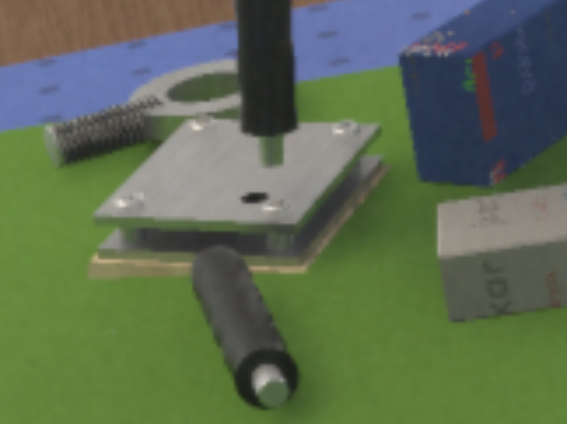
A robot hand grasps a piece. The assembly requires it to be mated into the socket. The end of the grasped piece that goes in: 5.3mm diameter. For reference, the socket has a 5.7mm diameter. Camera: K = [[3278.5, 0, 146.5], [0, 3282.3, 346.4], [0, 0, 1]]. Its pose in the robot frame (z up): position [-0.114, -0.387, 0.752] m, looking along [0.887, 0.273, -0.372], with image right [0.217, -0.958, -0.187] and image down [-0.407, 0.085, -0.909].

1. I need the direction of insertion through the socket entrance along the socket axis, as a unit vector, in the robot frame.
[0.01, 0.08, -1.00]
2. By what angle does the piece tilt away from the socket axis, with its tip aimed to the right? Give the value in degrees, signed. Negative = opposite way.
-3
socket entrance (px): [254, 198]
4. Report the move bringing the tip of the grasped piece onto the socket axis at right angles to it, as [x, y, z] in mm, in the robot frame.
[0.0, 3.9, 0.3]
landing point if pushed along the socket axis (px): [274, 197]
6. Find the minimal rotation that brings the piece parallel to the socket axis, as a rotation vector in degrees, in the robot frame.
[-2, -6, -1]
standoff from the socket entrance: 6.9 mm
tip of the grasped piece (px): [271, 164]
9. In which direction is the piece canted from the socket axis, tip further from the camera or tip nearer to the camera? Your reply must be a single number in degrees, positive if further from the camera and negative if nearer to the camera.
-6
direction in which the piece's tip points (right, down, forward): [0.06, 0.95, 0.32]
